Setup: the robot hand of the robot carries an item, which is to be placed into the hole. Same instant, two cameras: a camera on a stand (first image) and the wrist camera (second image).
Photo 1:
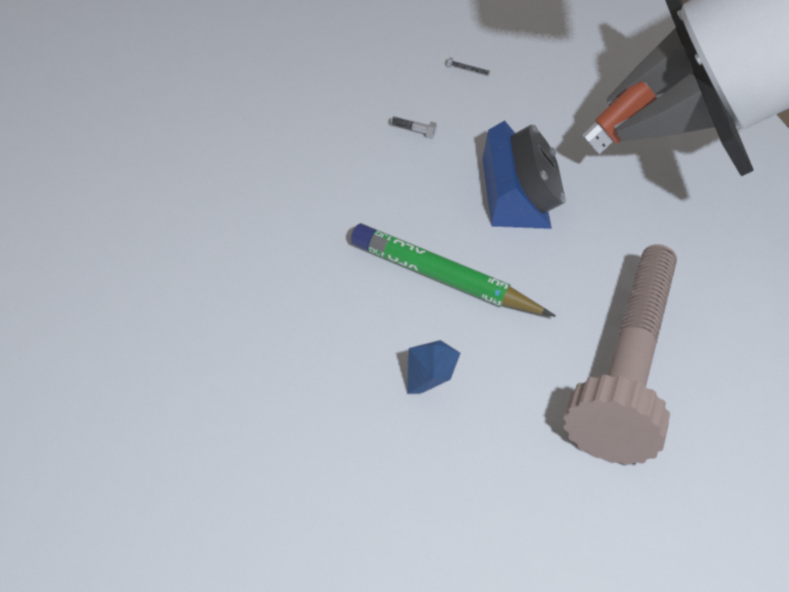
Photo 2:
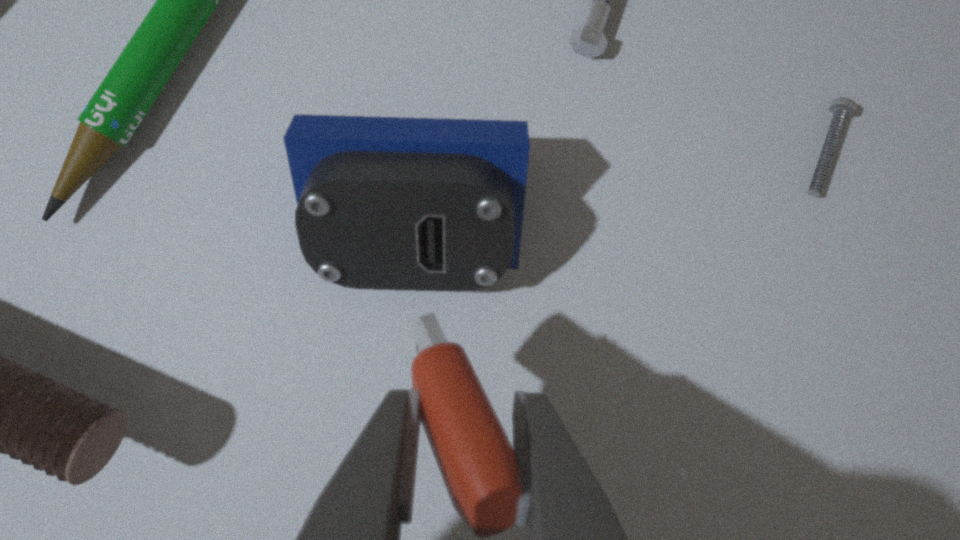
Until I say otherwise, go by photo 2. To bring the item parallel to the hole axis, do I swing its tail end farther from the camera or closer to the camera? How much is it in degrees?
farther, 5 deg
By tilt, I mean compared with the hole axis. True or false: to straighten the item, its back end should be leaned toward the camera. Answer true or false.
false
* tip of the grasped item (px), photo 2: (423, 341)
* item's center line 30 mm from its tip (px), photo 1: (638, 101)
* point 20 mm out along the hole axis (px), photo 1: (583, 138)
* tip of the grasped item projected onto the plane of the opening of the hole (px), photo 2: (430, 267)
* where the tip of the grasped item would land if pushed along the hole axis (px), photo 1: (553, 166)
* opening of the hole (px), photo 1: (547, 157)
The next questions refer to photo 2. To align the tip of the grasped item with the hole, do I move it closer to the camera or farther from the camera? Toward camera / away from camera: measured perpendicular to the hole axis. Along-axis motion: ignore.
closer
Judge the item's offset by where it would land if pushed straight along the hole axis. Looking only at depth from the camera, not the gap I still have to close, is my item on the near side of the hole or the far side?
It's on the far side.
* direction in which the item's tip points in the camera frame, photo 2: [-0.36, -0.60, 0.72]
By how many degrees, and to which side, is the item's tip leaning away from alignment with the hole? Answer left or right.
21 degrees, left
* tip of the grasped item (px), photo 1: (591, 145)
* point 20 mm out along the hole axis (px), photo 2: (423, 313)
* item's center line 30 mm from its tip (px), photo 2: (480, 472)
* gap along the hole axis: 21.1 mm
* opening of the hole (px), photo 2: (430, 244)
